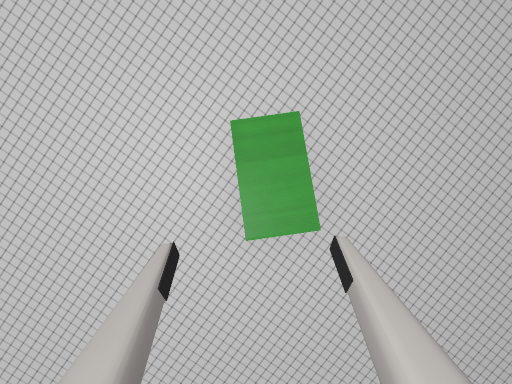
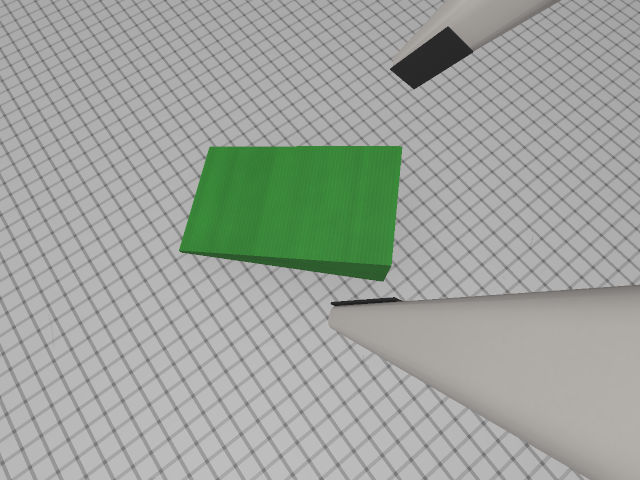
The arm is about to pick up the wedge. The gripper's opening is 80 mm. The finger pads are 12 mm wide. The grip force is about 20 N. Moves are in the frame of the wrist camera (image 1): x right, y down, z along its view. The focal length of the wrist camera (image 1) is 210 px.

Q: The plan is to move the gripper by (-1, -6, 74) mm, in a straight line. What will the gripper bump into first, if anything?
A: The wedge
